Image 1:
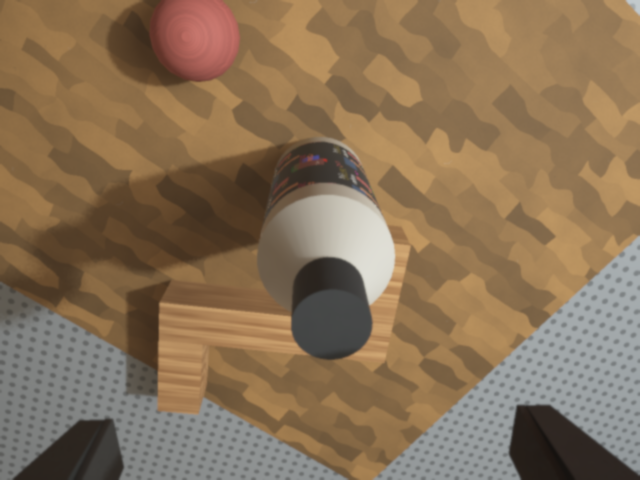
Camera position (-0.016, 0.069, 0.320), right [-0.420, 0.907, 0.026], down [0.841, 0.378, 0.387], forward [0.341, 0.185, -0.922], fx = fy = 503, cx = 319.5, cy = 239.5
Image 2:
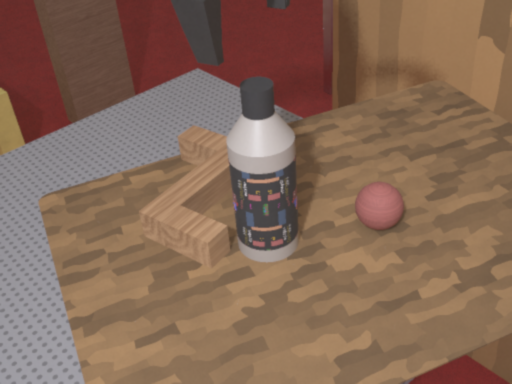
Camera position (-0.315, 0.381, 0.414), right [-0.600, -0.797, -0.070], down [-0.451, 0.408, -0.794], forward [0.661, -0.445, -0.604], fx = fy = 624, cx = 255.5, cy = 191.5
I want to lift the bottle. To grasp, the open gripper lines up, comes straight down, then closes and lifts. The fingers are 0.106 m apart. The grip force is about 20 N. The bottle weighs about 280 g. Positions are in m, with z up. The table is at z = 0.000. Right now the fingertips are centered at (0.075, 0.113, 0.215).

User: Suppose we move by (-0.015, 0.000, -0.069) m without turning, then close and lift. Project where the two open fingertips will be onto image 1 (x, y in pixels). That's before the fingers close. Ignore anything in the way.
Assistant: (191, 279) and (465, 271)

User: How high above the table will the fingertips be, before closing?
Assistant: 0.146 m

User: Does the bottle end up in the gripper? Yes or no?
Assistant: Yes

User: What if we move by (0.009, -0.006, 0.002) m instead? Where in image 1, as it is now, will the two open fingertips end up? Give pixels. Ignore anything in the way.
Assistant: (85, 466) and (477, 452)

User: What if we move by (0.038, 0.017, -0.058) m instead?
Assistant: (181, 412) and (441, 403)
